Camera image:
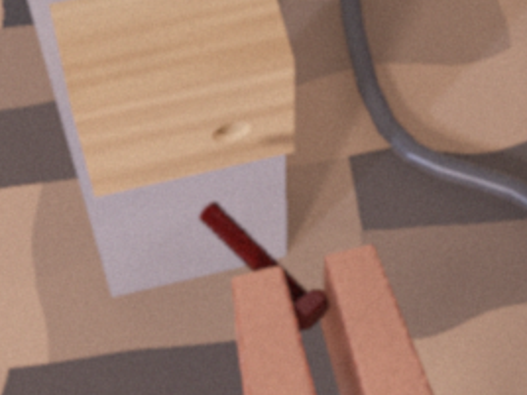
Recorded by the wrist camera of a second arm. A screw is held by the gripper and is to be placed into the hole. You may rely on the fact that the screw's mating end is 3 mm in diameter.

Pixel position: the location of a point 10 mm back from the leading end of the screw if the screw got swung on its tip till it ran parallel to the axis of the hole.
(227,289)
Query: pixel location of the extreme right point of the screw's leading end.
(217,201)
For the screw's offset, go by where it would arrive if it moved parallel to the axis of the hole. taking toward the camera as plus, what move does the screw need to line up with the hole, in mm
-5.7 mm
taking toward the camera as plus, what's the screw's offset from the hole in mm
+5.7 mm
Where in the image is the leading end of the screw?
(207,210)
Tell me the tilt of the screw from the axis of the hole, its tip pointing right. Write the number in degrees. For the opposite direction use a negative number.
-29
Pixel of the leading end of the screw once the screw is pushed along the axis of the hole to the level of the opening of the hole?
(185,122)
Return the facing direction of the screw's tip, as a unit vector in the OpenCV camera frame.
[-0.69, -0.63, 0.36]
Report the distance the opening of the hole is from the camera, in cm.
19.8 cm
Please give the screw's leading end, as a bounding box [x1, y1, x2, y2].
[197, 200, 217, 219]
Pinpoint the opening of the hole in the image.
(231,132)
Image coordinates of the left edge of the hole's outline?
(216,135)
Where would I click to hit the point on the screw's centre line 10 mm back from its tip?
(266,268)
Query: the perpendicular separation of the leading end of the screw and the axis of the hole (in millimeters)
7.5
